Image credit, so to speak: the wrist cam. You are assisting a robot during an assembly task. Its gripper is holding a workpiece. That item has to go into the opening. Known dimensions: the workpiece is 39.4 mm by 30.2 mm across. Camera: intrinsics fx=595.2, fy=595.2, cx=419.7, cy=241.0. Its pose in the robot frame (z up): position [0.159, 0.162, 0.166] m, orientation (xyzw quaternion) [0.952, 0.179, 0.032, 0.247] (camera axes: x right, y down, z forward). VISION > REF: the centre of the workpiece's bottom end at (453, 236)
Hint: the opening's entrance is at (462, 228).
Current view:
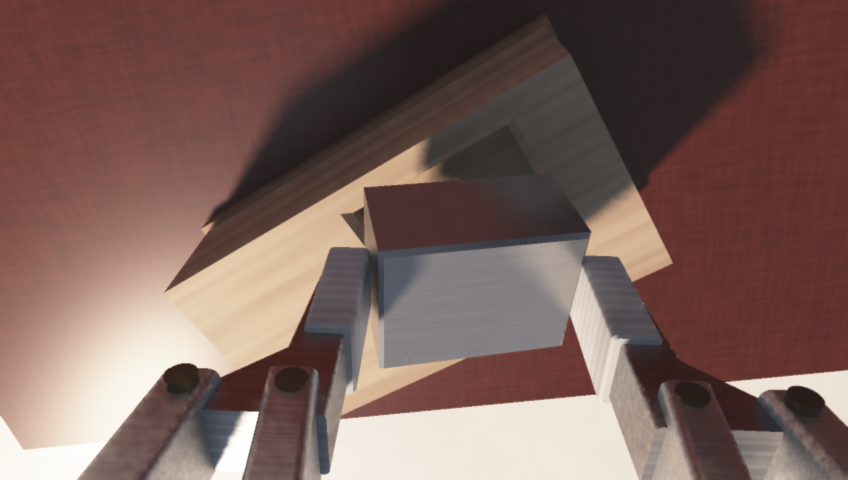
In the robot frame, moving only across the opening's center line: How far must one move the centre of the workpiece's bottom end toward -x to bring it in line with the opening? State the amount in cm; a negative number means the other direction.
-0.4
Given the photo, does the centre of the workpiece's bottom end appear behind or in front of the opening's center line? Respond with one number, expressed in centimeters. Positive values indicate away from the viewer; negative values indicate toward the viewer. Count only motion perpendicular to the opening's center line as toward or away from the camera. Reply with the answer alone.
-0.3
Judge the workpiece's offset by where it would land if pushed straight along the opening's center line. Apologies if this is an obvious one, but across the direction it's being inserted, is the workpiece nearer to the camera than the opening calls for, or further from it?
nearer
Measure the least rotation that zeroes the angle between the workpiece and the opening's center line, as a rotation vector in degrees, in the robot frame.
[-4, -15, 0]
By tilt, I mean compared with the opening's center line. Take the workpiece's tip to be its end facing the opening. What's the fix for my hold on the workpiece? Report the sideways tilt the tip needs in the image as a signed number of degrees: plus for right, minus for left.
12°
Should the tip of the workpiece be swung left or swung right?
It should be swung right.
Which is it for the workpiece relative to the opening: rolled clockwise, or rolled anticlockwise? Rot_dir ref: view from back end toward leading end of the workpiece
Clockwise
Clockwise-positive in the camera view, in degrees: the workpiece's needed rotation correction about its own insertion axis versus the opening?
-33°
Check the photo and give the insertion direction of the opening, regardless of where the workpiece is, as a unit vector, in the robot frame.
[0.00, 0.00, -1.00]
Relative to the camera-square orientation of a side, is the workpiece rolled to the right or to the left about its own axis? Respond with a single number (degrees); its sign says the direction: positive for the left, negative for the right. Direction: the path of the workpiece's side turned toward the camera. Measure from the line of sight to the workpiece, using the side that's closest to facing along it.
-21
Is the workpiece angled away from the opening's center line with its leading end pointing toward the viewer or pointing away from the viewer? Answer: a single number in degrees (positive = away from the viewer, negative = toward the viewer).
-10
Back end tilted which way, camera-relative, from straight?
Away from the camera.
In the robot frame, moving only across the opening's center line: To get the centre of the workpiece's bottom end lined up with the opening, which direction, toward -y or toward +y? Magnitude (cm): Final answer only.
-y, 0.2 cm
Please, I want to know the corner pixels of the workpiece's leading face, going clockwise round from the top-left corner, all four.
(367, 188), (543, 175), (524, 276), (369, 293)
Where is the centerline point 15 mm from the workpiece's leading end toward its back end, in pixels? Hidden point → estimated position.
(470, 280)
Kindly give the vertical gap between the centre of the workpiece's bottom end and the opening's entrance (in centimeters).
1.0 cm
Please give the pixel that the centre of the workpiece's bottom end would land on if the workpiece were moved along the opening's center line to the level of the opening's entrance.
(452, 215)
